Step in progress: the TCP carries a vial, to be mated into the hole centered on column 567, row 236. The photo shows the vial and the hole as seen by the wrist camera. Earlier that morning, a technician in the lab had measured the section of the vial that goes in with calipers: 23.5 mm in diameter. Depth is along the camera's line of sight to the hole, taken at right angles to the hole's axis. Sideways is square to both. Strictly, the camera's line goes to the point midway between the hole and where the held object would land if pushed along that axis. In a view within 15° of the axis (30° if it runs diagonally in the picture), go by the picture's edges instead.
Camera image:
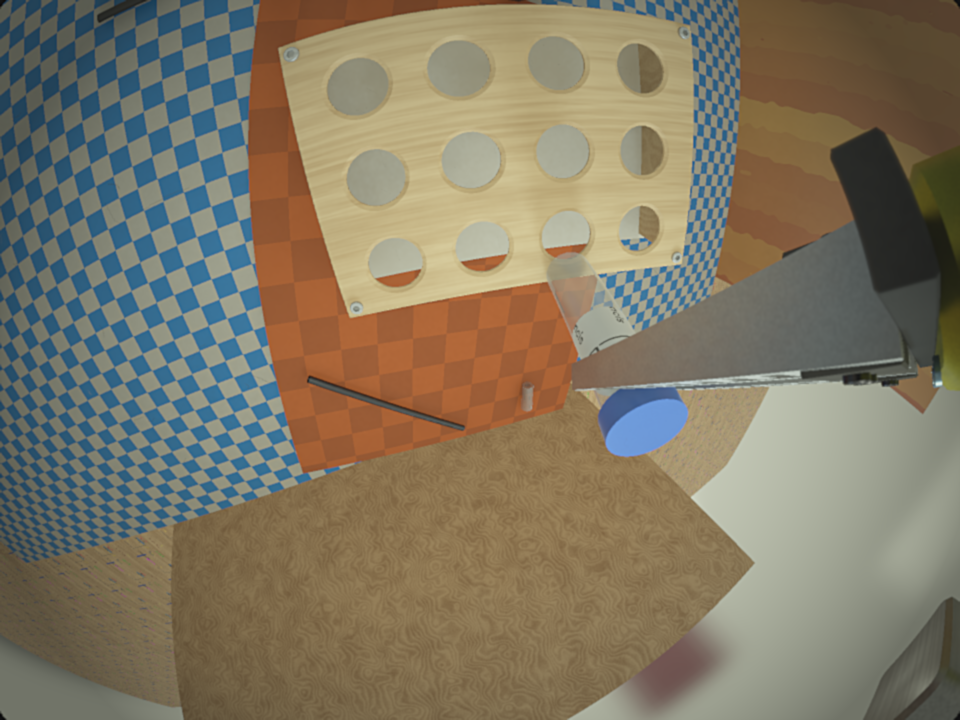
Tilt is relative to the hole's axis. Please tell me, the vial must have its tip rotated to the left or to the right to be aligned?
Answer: To the left.

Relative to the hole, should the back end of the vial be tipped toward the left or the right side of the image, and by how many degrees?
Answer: Toward the right side, 6 degrees

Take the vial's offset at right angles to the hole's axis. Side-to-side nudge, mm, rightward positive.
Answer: 12.3 mm

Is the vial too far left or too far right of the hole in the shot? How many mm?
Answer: Left, 12.3 mm

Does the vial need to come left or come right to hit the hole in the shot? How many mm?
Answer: Right, 12.3 mm

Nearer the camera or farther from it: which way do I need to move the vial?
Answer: Nearer the camera.

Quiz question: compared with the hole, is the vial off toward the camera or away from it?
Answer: Away from it
